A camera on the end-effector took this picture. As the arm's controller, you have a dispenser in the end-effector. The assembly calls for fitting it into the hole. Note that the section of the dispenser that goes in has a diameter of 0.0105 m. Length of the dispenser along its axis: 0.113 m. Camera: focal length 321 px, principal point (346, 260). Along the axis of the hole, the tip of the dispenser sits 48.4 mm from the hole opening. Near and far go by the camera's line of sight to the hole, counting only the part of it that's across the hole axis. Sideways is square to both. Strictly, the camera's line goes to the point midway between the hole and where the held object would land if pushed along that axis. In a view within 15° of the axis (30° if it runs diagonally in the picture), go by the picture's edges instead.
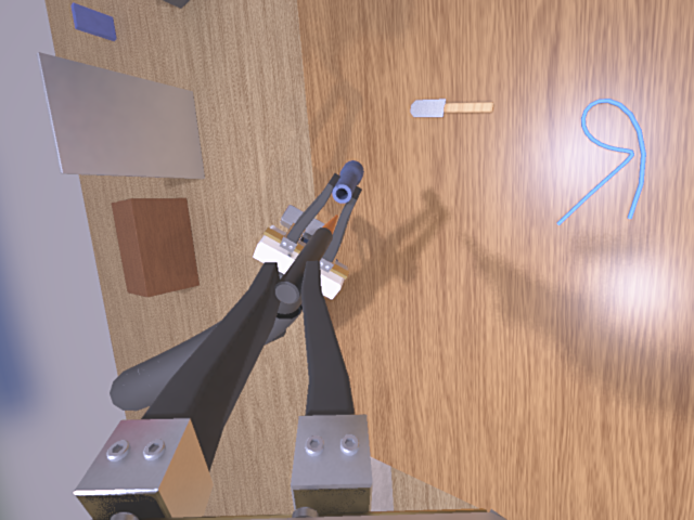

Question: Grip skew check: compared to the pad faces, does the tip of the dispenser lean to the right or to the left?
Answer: right

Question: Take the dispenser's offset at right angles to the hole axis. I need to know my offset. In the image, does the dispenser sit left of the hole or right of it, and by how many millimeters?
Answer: Right of it, 4.3 mm

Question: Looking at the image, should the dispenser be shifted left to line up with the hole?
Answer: Yes

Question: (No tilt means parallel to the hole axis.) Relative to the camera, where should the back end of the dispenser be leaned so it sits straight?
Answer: Away from the camera

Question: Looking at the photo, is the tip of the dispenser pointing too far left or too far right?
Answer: It's pointing too far right.
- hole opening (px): (341, 194)
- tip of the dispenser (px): (336, 216)
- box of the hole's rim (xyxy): [335, 187, 347, 199]
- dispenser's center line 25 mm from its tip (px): (329, 227)
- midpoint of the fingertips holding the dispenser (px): (293, 280)
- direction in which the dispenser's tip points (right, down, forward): [0.19, -0.45, 0.87]
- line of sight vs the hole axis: 21.4 degrees
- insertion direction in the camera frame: [0.15, -0.50, 0.85]
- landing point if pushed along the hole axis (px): (346, 195)
